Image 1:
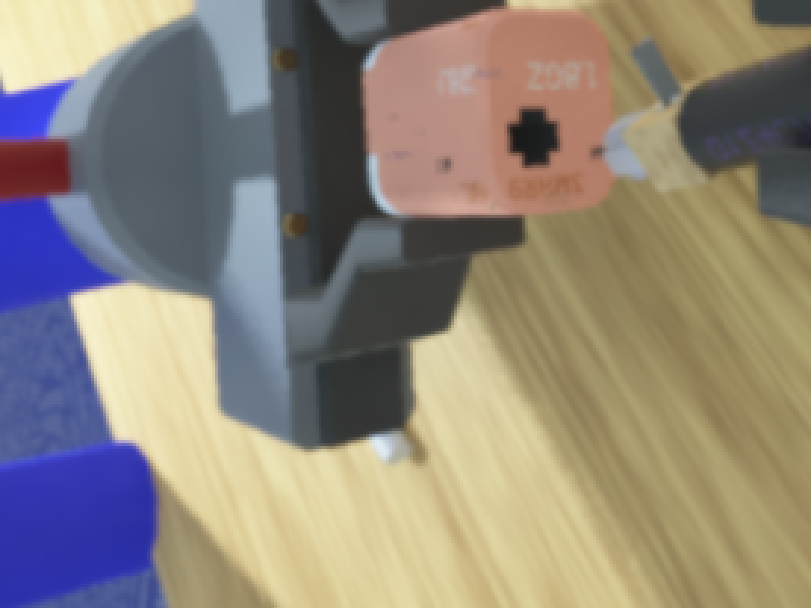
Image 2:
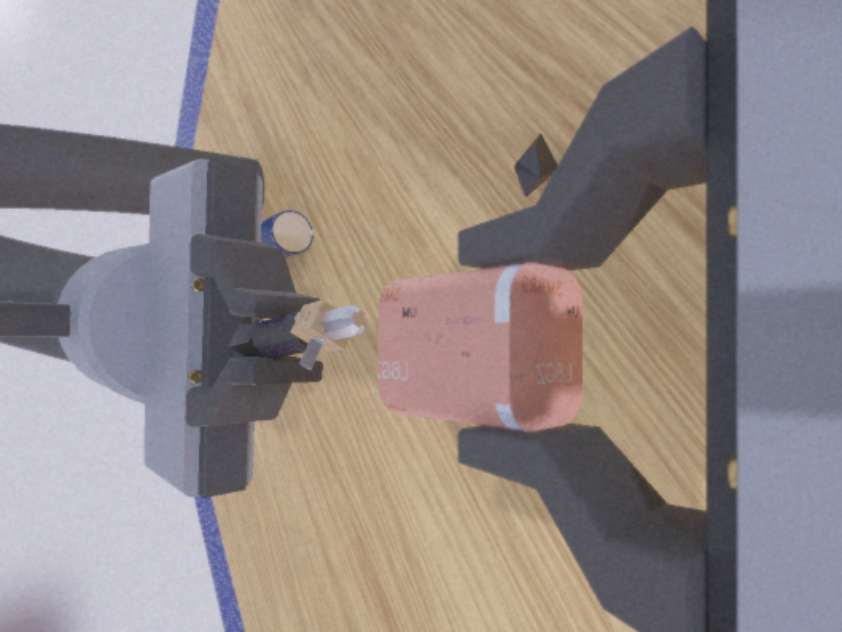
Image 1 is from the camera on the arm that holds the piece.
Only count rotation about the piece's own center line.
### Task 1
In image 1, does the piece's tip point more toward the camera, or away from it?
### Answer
Away
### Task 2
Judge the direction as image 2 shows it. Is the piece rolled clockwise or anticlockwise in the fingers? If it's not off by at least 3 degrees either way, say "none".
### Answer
Clockwise
